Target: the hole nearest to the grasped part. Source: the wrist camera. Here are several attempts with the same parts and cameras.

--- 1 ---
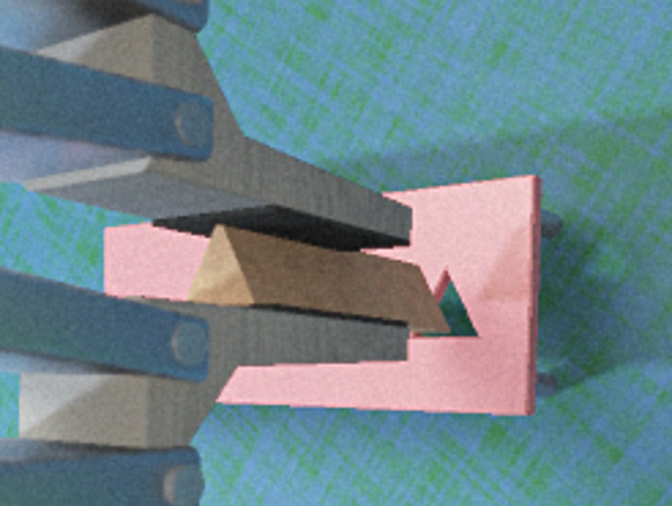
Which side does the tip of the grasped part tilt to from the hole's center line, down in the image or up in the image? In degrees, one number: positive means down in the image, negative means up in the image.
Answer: 0
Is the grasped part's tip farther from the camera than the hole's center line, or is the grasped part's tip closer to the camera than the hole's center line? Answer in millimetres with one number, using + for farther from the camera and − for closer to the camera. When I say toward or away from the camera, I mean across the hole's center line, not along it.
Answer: -0.1
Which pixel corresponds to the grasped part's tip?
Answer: [417, 310]

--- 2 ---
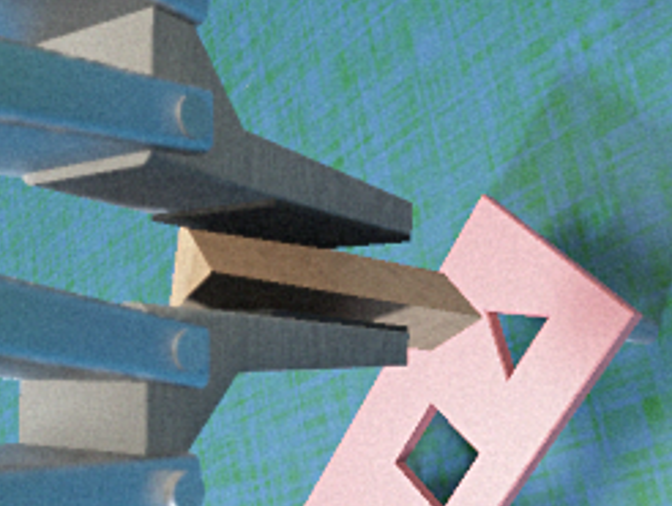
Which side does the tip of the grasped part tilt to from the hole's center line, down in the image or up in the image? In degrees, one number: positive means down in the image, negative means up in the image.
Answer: 0
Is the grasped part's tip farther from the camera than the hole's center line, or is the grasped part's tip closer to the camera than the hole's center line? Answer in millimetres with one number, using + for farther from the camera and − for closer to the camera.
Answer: -1.5
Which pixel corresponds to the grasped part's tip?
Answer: [452, 313]
